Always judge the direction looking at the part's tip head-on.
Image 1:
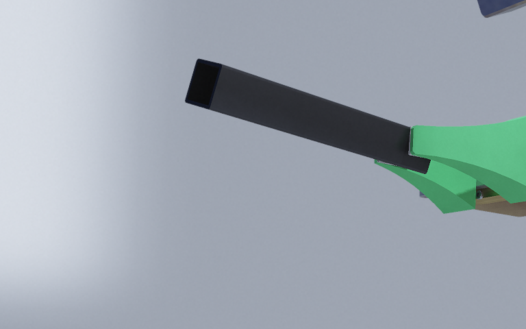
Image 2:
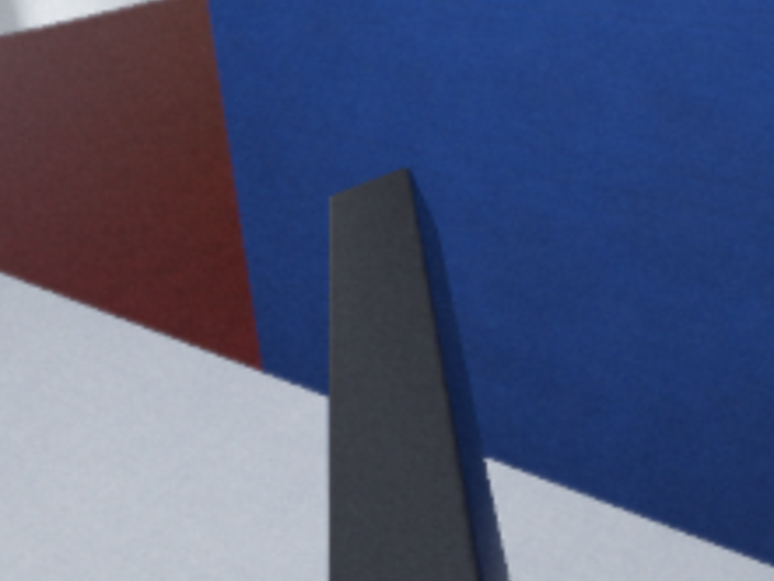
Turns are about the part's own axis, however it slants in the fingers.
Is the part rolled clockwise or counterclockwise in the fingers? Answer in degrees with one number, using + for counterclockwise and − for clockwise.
-18
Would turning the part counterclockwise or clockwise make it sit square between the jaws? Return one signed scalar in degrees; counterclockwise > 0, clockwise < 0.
18
